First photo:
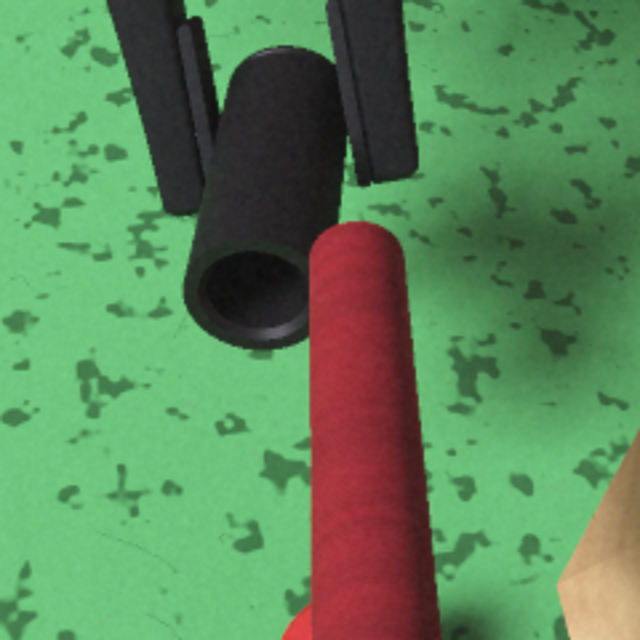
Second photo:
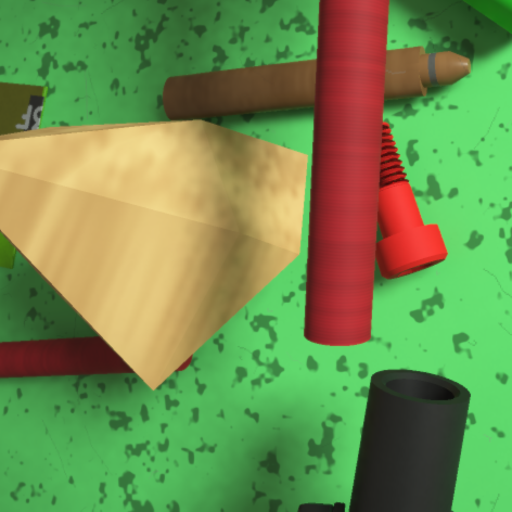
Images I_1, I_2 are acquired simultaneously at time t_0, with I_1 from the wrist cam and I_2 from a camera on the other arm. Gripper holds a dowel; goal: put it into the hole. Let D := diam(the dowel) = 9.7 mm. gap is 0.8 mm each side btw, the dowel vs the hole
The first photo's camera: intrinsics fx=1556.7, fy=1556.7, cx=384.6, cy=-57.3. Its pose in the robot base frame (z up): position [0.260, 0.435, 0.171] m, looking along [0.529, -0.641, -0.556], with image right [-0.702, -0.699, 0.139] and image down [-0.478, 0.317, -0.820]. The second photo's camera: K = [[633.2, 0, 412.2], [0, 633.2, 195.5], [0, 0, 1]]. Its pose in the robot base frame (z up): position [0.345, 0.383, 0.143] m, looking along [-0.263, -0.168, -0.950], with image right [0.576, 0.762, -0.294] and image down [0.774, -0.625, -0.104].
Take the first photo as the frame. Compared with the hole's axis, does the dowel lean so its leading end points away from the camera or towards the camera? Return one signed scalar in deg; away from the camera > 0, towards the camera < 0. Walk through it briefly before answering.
If it were straight, the dowel would be seen about 42° from end-on
It's seen about 37° from end-on
Its tail end leans 42 - 37 = 5° towards the camera, so its leading end points away from the camera
So: 5

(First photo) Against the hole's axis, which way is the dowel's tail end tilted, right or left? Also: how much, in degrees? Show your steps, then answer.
Leading end at (356, 260)
30 mm back along its center line: (368, 477)
If it were straight, that would be at (335, 500)
The difference has a component of 28.8 px right
At about 11.84 px/mm, that's 28.8 / 11.84 = 2.4 mm
Its tail end leans asin(2.4 / 30) = 5° that way, so its leading end points left
So: Right, 5°

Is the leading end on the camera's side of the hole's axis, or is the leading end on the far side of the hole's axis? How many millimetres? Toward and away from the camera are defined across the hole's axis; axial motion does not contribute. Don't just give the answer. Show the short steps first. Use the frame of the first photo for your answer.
The first photo: leading end at (356, 260), hole at (256, 296)
The second photo: leading end at (337, 335), hole at (420, 385)
Let g be the gap along the axis, d the offset away from the first photo's camera, and s the offset to the right in the first photo
s ≈ 10.1 mm
In the first photo it looks -5.0 mm out along the axis: 0.69 g + 0.72 d - 0.03 s = -5.0
In the second photo it looks 4.7 mm out along the axis: 0.96 g + 0.28 d + 0.07 s = 4.7
Solving: g = 8.4 mm, d = -14.6 mm
So: Camera's side, 14.6 mm
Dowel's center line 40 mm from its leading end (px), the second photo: (351, 57)
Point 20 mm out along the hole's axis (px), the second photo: (441, 264)
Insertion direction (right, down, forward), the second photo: [-0.17, 0.99, 0.01]
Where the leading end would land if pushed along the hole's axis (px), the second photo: (327, 393)
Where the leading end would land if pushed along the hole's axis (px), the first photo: (361, 205)
